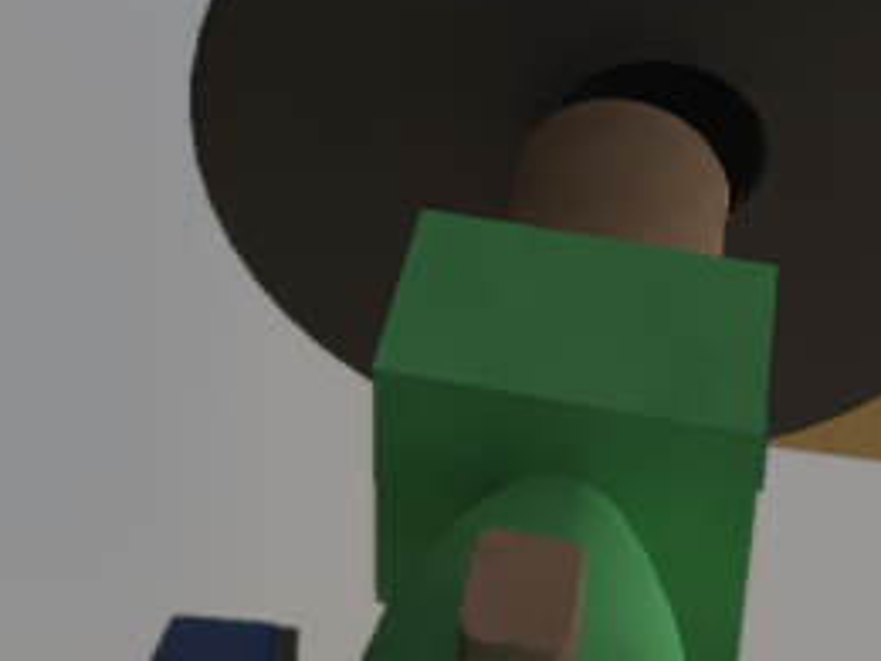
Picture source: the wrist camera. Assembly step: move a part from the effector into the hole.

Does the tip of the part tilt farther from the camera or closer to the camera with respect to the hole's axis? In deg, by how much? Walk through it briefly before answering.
If it were straight, the part would be seen about 45° from end-on
It's seen about 46° from end-on
Its back end leans 46 - 45 = 1° farther from the camera, so its tip points closer to the camera
Answer: 1° closer
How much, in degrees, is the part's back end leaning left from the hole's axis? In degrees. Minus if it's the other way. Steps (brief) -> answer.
Tip at x=624, y=177
30 mm back along its center line: x=549, y=578
If it were straight, that would be at x=605, y=580
The difference has a component of 56.7 px left
At about 17.64 px/mm, that's 56.7 / 17.64 = 3.2 mm
Its back end leans asin(3.2 / 30) = 6° that way, so its tip points right
Answer: +6
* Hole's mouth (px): x=656, y=149
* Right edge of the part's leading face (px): x=723, y=191
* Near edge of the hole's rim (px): x=659, y=65
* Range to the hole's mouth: 14.1 cm
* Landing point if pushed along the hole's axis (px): x=625, y=147
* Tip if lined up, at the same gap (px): x=655, y=178
